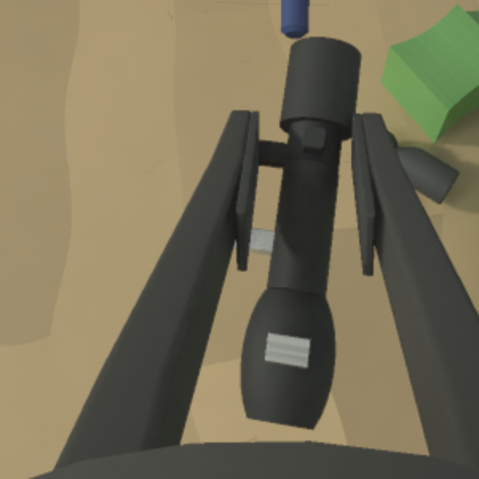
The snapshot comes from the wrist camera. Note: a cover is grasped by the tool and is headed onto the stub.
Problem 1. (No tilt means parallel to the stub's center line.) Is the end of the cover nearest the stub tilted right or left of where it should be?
right
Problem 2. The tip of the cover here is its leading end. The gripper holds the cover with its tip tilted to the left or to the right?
The tip is tilted to the right.
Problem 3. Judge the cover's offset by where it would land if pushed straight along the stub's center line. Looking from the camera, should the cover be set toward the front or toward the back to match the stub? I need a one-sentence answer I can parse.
It should be set toward the front.
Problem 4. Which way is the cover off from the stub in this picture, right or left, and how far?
Right, 7.1 mm
